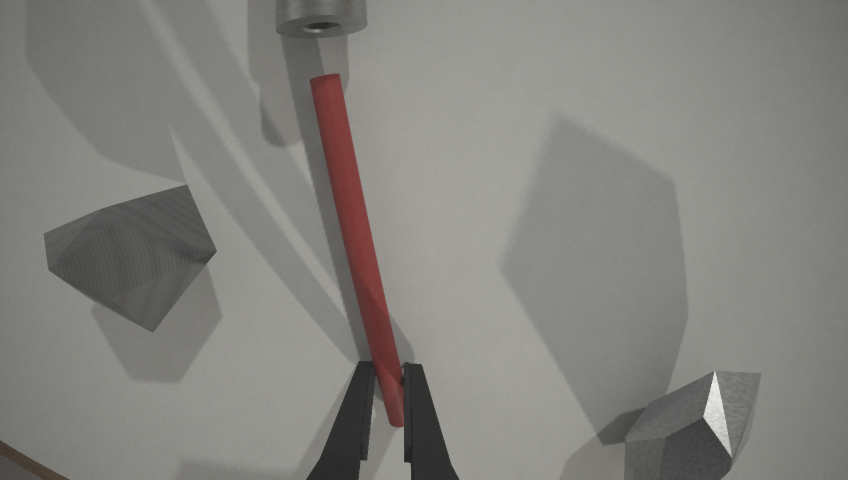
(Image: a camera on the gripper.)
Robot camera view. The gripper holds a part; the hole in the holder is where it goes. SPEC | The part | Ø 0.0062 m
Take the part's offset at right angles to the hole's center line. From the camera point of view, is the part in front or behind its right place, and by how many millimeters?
Behind, 5.4 mm
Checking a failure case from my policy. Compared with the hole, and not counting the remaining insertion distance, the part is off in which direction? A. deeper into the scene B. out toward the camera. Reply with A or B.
A
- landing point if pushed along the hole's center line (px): (322, 34)
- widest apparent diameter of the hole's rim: 35 px
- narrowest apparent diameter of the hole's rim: 9 px
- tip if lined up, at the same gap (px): (323, 73)
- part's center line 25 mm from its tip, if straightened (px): (332, 198)
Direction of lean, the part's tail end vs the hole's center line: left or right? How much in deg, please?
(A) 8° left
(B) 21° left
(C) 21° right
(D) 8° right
D
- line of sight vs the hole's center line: 75°
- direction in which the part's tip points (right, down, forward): [-0.18, -0.94, -0.28]
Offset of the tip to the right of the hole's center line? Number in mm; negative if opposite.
0.2
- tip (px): (324, 77)
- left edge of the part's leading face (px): (309, 80)
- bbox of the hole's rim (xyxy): [304, 22, 339, 31]
